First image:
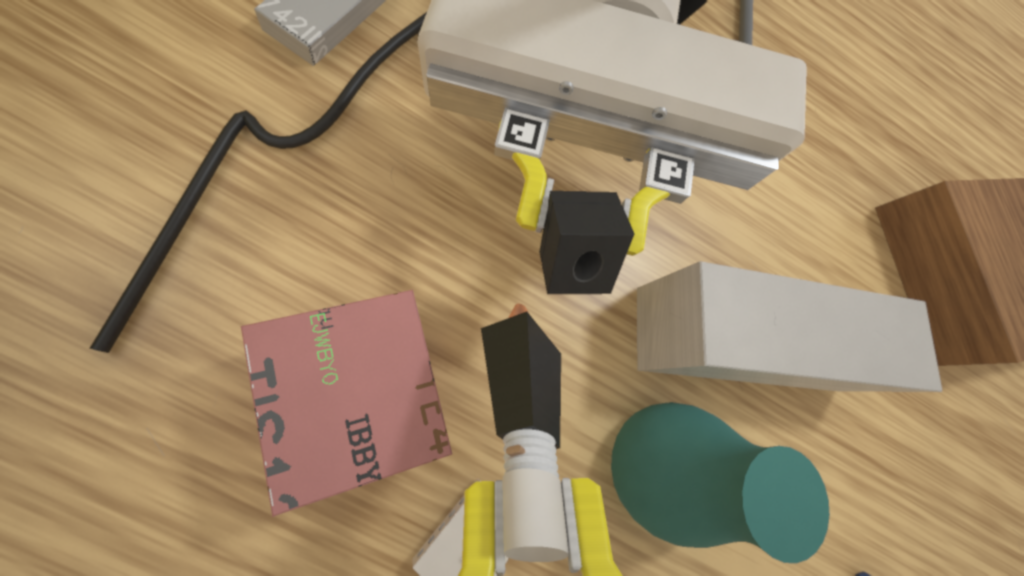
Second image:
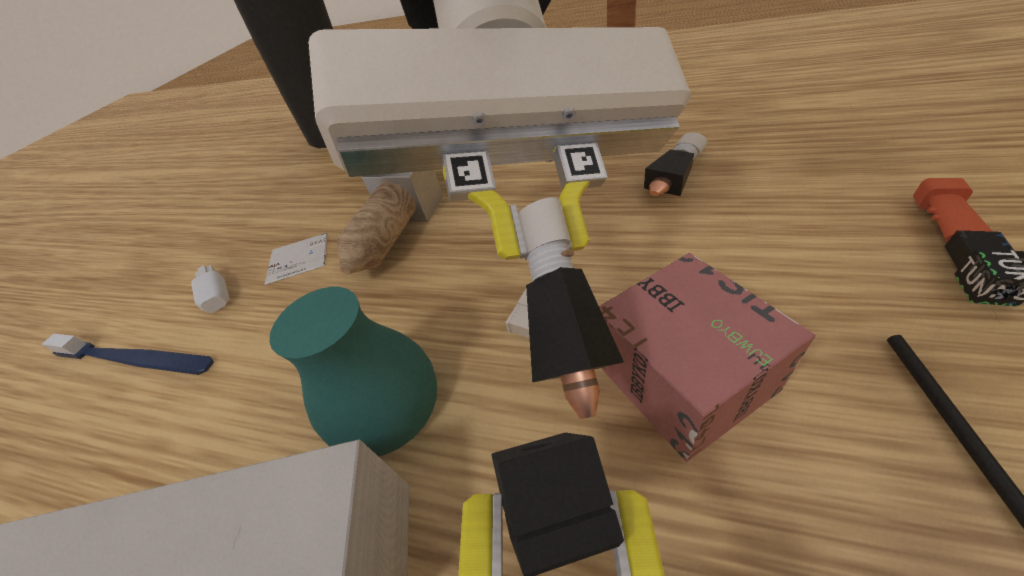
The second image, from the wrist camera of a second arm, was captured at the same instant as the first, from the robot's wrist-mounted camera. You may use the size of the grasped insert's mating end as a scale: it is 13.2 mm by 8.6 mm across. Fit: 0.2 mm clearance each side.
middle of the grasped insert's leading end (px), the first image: (520, 308)
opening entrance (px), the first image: (588, 267)
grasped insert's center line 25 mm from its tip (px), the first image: (524, 369)
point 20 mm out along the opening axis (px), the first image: (602, 314)
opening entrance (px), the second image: (536, 445)
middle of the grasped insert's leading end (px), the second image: (587, 417)
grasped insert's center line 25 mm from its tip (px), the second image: (569, 341)
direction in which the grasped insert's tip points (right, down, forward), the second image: [0.20, 0.94, -0.26]
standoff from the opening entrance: 2 mm
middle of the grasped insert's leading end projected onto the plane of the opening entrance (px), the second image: (589, 423)
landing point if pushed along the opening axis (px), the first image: (520, 304)

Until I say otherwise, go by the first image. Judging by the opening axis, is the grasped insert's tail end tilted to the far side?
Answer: no

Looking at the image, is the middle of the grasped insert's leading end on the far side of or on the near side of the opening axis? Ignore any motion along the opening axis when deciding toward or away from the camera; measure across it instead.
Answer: far side

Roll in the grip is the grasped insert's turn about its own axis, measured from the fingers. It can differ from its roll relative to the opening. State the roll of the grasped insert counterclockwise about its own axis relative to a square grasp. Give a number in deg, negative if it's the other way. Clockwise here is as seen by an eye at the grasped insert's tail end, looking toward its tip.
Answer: +29.4

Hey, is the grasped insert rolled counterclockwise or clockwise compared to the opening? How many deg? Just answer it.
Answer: 32.7 degrees counterclockwise

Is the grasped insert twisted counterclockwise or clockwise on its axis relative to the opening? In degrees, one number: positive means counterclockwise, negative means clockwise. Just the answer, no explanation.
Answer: +32.7

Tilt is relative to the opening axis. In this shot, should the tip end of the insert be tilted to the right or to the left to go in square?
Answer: It should be tilted to the left.

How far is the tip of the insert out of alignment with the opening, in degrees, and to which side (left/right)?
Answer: 2.2 degrees, right
